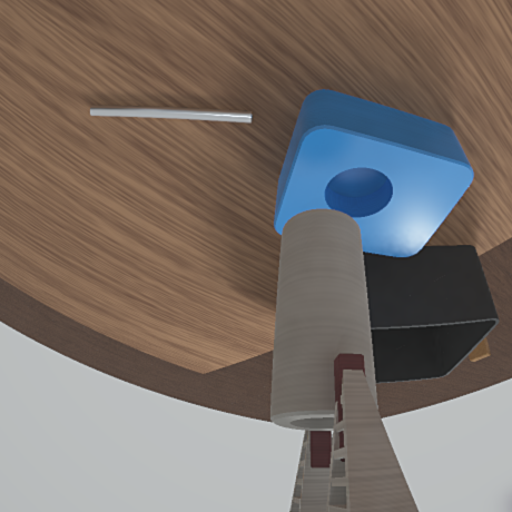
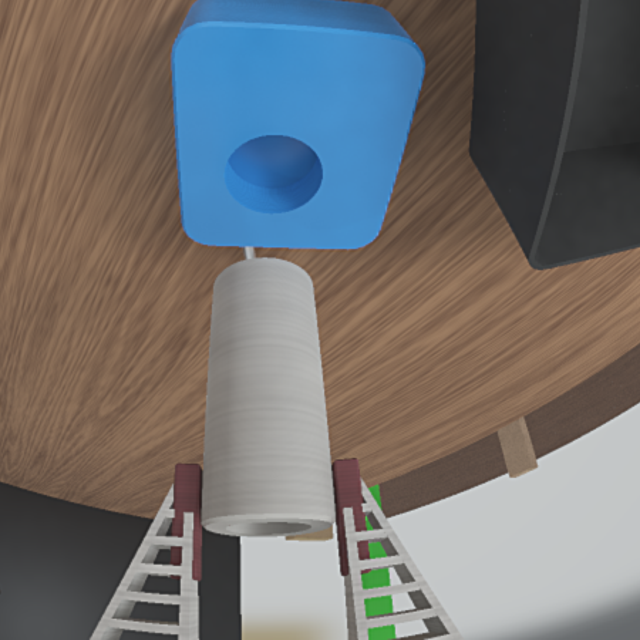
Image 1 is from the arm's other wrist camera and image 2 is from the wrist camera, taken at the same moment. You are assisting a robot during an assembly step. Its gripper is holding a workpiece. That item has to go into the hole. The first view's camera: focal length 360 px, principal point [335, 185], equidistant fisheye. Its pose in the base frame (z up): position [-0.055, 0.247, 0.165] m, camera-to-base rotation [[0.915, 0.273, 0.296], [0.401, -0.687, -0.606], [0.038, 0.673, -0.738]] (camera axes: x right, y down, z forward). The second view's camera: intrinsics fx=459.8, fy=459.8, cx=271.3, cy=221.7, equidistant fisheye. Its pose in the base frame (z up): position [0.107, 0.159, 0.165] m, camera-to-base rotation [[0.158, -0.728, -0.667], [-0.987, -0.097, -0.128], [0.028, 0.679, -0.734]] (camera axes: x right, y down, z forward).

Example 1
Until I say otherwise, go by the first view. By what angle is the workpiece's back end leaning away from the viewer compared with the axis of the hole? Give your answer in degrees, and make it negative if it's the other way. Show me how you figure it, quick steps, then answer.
If it were straight, the workpiece would be seen about 50° from end-on
It's seen about 50° from end-on
Its back end leans 50 - 50 = 0°
=> 0

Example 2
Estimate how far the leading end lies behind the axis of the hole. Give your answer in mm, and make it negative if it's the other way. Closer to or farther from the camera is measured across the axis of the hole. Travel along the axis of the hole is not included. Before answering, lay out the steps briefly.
The first view: leading end at [321, 236], hole at [359, 194]
The second view: leading end at [263, 291], hole at [273, 176]
Let g be the gap along the axis, d the offset away from the first view's camera, and s the offset to the right in the first view
s ≈ -18.4 mm
In the first view it looks 15.4 mm out along the axis: 0.7 g + 0.72 d + 0.05 s = 15.4
In the second view it looks -5.4 mm across the axis (right is positive): 0.96 d - 0.27 s = -5.4
Solving: g = 34.4 mm, d = -10.8 mm
=> -10.8

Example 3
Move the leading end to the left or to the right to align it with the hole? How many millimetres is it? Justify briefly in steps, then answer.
Leading end at [321, 236], hole at [359, 194]
Gap along the axis ≈ 34.4 mm
Pushed straight in, it lands at [320, 181]
Its miss has a component of 37.4 px to the left
Scale that way ≈ 2.03 px/mm
Offset = 37.4 / 2.03 = 18.4 mm
=> 18.4 mm right
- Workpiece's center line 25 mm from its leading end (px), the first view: [322, 287]
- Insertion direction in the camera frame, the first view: [-0.04, -0.67, 0.74]
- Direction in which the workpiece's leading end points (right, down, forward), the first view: [-0.03, -0.67, 0.74]
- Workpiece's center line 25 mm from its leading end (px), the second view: [264, 356]
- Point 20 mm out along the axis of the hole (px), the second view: [275, 214]
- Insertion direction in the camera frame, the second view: [-0.03, -0.68, 0.73]
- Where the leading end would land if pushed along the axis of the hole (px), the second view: [261, 220]

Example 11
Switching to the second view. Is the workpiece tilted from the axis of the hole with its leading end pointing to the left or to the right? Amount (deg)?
0°

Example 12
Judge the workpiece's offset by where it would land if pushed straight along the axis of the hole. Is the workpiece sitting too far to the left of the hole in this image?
Yes
